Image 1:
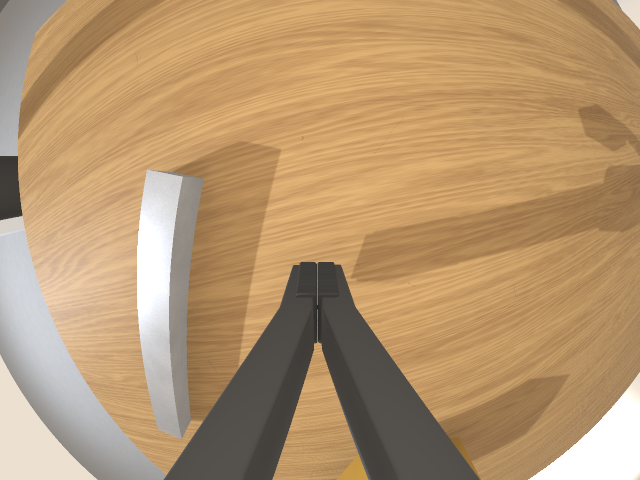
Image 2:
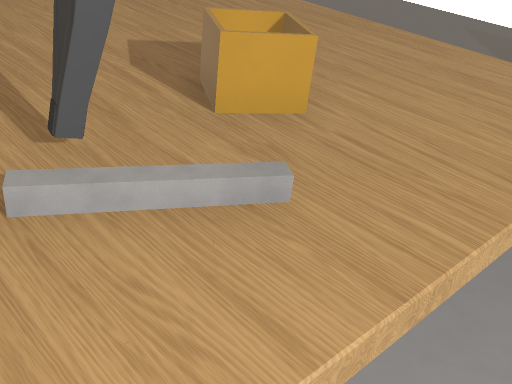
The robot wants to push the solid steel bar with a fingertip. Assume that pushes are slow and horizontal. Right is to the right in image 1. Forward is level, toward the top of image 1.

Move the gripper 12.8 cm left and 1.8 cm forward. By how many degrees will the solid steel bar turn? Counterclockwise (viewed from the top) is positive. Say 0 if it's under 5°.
40
